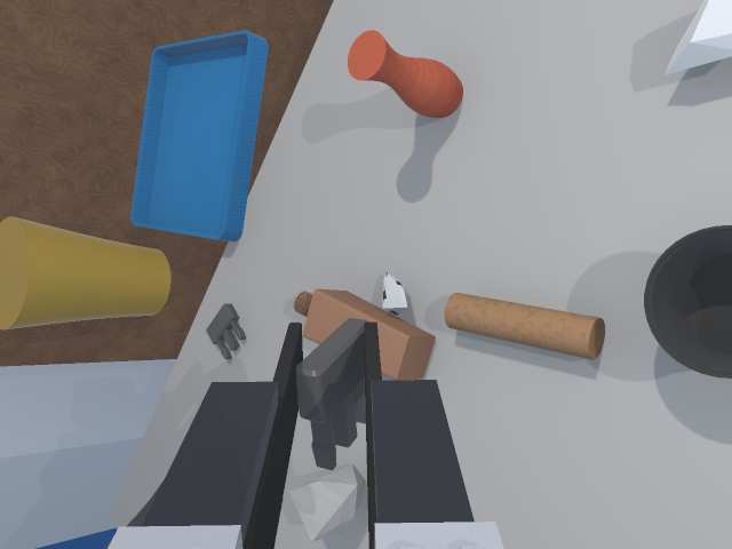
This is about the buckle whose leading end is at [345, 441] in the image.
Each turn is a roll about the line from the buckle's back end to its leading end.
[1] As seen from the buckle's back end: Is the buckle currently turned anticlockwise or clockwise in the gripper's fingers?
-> Clockwise
